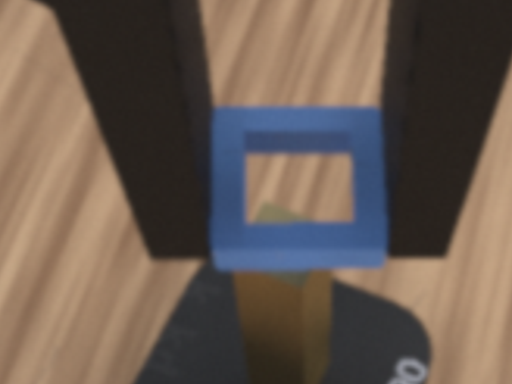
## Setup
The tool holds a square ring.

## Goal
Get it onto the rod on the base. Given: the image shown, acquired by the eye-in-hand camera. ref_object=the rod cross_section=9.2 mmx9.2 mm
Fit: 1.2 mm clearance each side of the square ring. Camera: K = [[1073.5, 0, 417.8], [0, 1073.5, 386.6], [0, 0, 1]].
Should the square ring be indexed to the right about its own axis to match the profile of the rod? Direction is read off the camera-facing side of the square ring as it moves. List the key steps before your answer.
Across its leading end, its midline runs from (215, 198) to (381, 197)
Matched to the rod, that would run from (223, 169) to (375, 227)
So it's rolled about 25° to the right
Final answer: no
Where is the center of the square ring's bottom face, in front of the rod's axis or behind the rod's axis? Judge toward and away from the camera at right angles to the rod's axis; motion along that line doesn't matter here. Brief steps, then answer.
Leading end at (299, 198), rod at (283, 243)
Gap along the axis ≈ 11.2 mm
Pushed straight on, it lands at (300, 249)
Its miss has a component of 5.9 px toward the viewer
Scale that way ≈ 7.25 px/mm
Offset = 5.9 / 7.25 = 0.8 mm
Final answer: in front
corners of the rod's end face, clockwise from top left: (263, 200), (333, 227), (303, 288), (231, 260)
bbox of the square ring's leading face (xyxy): [214, 129, 385, 271]
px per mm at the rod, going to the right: 8.4
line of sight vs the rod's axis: 30°
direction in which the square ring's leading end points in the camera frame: [-0.09, 0.39, 0.92]
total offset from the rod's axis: 2.2 mm
